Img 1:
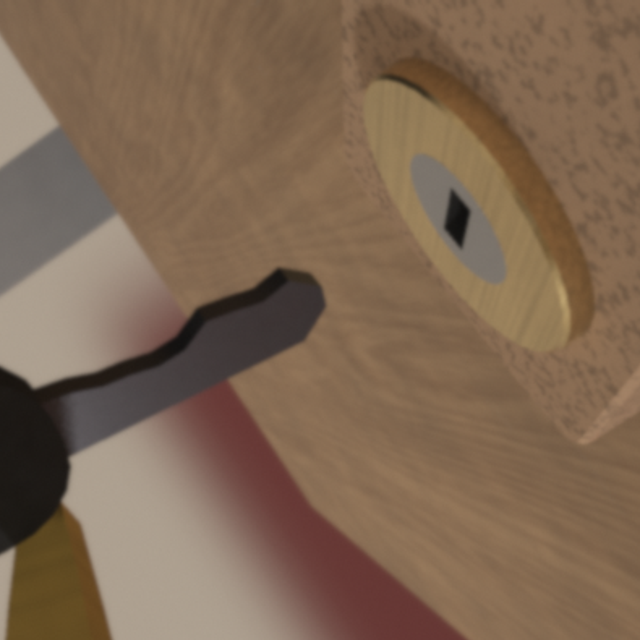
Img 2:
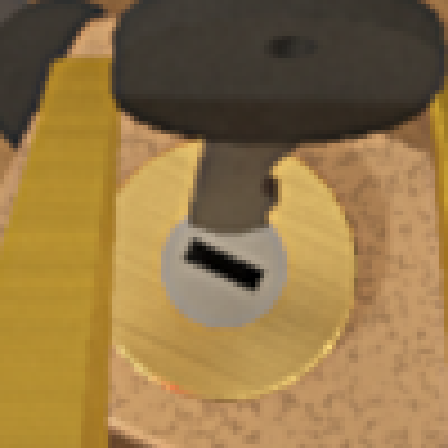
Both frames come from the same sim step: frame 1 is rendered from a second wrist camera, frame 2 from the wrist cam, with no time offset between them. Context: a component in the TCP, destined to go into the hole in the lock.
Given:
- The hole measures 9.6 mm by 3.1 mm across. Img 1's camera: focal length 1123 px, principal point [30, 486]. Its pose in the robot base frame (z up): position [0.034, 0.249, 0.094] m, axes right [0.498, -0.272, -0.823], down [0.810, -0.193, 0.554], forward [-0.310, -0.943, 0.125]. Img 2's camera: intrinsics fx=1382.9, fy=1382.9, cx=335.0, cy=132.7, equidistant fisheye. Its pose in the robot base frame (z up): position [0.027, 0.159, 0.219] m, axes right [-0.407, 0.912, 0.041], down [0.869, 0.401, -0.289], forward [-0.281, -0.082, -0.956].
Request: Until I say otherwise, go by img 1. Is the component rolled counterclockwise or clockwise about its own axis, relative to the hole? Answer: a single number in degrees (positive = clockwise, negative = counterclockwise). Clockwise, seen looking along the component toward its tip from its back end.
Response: -25
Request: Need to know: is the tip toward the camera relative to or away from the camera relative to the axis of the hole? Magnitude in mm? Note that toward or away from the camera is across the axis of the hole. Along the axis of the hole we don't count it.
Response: 0.4 mm away
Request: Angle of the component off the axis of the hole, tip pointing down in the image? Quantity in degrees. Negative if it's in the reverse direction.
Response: +8
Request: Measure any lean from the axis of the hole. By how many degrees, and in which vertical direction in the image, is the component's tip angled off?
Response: 8° down
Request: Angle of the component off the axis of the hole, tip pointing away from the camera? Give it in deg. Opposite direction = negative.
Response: +3
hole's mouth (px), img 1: [457, 219]
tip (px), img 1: [318, 289]
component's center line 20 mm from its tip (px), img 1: [137, 379]
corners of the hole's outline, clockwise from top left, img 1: [451, 186], [471, 210], [462, 250], [443, 228]
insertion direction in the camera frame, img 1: [0.82, -0.55, -0.12]
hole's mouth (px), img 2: [223, 265]
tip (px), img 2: [228, 223]
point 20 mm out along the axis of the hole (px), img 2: [216, 227]
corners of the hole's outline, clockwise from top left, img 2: [192, 237], [266, 270], [255, 293], [181, 260]
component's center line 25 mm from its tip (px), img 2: [253, 144]
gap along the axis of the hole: 14.4 mm
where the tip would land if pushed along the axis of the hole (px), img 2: [232, 251]
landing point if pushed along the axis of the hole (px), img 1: [445, 204]
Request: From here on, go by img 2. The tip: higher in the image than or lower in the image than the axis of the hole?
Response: higher
